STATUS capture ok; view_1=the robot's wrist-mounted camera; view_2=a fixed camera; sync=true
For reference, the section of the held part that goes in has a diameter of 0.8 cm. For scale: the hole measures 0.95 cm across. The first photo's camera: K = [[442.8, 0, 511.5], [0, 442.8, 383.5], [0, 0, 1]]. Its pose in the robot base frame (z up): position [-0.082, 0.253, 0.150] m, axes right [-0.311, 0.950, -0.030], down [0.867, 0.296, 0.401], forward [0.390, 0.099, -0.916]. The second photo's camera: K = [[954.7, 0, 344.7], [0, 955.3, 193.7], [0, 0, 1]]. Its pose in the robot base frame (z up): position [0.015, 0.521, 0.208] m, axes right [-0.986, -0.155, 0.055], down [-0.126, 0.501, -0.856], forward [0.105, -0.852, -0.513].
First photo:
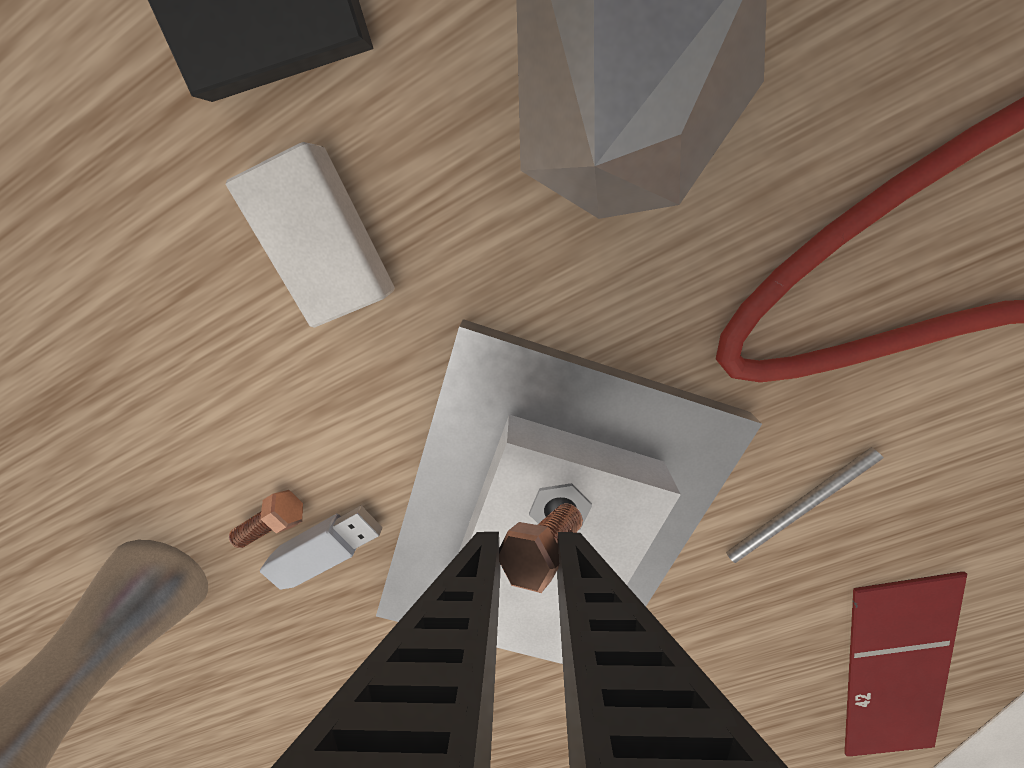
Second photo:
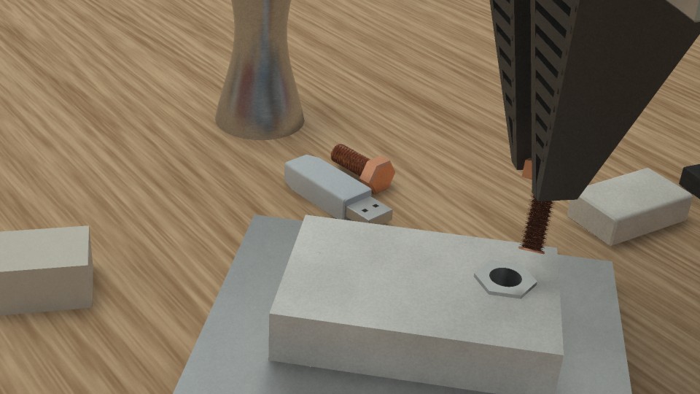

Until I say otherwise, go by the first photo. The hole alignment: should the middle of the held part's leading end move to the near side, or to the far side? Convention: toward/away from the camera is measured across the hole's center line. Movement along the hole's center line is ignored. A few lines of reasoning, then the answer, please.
The first photo: tip at [568, 517], hole at [560, 510]
The second photo: tip at [531, 251], hole at [505, 277]
Let g be the gap along the axis, d the offset away from the first photo's camera, and s the offset to the right in the first photo
s ≈ 2.1 mm
In the first photo it looks 1.9 mm out along the axis: 0.64 g + 0.77 d - 0.01 s = 1.9
In the second photo it looks 8.6 mm out along the axis: 0.82 g - 0.29 d - 0.49 s = 8.6
Solving: g = 9.8 mm, d = -5.6 mm
Final answer: far side

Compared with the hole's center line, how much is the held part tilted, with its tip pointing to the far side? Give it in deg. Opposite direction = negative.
20

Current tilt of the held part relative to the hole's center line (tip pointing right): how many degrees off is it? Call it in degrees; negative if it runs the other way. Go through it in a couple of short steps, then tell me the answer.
Tip at [568, 517]
20 mm back along its center line: [535, 550]
If it were straight, that would be at [576, 579]
The difference has a component of 38.3 px left
At about 4.53 px/mm, that's 38.3 / 4.53 = 8.5 mm
Its rear end leans asin(8.5 / 20) = 25° that way, so its tip points right
Final answer: 25

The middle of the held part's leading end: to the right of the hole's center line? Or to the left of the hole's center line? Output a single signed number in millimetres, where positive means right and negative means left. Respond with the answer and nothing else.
2.1

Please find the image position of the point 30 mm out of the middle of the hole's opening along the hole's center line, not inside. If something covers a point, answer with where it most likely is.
[569, 599]

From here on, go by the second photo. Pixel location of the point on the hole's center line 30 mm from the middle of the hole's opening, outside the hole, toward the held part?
[521, 188]

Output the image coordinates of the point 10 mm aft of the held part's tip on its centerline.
[538, 217]

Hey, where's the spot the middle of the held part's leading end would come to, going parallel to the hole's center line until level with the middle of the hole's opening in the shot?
[526, 278]

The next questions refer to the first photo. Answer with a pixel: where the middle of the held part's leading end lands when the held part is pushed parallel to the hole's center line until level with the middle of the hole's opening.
[565, 494]
